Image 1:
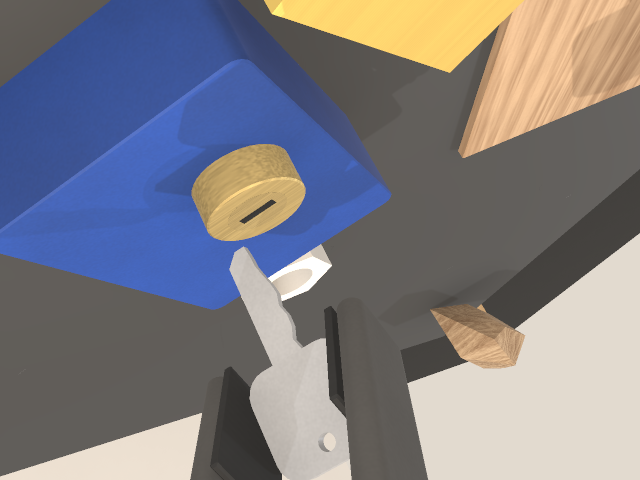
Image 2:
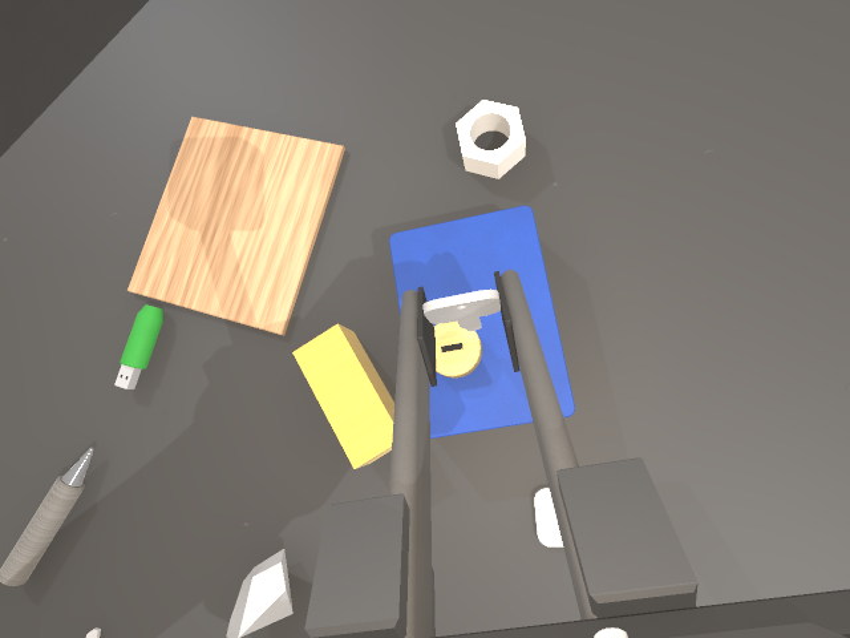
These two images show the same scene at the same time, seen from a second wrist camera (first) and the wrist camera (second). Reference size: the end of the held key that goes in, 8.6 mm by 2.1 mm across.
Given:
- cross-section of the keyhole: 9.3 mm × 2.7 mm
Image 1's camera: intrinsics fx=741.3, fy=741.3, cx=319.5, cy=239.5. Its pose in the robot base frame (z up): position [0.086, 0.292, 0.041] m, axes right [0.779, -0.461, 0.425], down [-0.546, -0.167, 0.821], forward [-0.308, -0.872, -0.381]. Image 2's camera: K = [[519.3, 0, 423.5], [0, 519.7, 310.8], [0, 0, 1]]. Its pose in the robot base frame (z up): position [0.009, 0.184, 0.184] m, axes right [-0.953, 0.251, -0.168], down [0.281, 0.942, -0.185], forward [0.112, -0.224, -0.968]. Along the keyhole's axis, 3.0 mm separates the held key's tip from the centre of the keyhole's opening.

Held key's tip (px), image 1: (241, 250)
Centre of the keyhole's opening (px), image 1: (257, 211)
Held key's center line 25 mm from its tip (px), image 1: (284, 343)
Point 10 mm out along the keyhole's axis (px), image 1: (275, 247)
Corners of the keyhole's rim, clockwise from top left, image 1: (238, 221), (271, 199), (276, 202), (244, 223)
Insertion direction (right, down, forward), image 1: [-0.42, -0.82, 0.38]
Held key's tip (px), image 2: (471, 328)
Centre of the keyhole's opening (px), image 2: (452, 347)
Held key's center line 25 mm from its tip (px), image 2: (466, 317)
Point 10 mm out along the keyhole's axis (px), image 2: (449, 344)
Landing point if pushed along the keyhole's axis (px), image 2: (472, 329)
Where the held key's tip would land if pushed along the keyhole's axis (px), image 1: (236, 239)
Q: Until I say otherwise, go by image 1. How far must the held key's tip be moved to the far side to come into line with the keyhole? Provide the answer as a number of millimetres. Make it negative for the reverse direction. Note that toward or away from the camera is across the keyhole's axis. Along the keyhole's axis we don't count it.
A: -8.8
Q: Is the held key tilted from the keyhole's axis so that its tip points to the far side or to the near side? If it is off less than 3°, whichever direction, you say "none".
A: none
